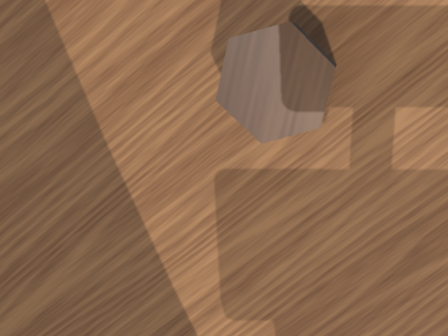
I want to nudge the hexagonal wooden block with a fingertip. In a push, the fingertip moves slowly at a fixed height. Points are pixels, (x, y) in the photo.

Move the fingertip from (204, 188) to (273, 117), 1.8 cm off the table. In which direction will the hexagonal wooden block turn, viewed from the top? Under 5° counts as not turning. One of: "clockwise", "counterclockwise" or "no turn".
counterclockwise
